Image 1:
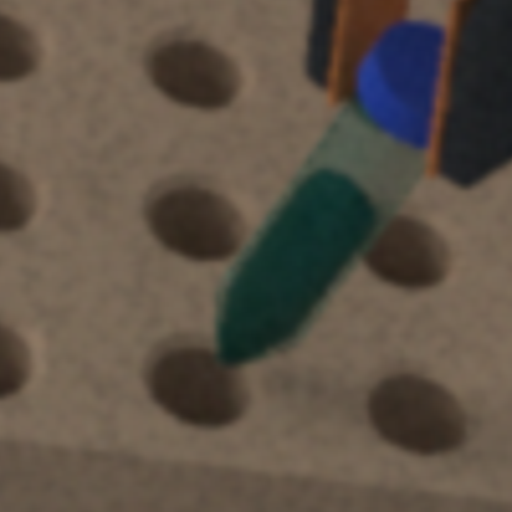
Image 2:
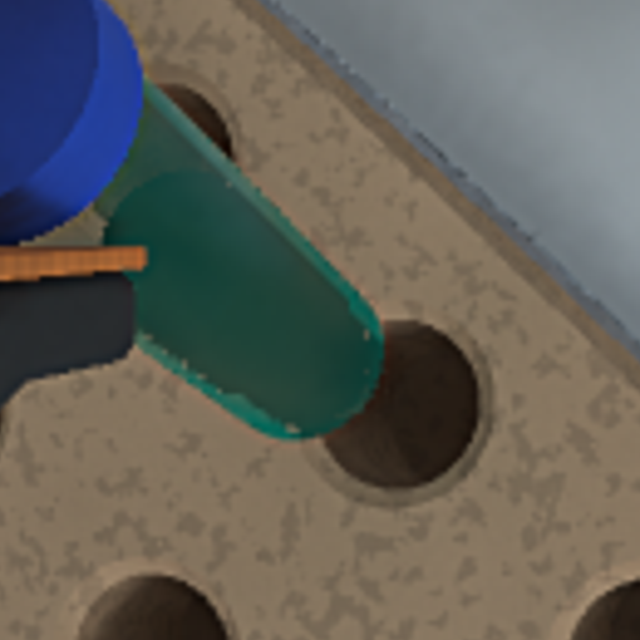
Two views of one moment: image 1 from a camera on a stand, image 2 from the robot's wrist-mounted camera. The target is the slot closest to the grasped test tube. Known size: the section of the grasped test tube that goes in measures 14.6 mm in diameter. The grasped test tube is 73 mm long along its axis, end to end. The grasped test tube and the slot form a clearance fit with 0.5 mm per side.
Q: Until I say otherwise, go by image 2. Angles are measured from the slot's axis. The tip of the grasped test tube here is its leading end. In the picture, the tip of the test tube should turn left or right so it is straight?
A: left
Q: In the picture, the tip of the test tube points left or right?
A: right
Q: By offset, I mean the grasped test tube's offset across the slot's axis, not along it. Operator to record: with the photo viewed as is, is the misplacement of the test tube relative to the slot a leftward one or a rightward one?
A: Leftward
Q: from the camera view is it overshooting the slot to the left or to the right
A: to the left
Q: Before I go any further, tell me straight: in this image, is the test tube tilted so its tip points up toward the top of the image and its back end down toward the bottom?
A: No
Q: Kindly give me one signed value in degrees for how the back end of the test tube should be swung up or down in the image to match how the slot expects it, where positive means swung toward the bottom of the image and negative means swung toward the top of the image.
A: +12°
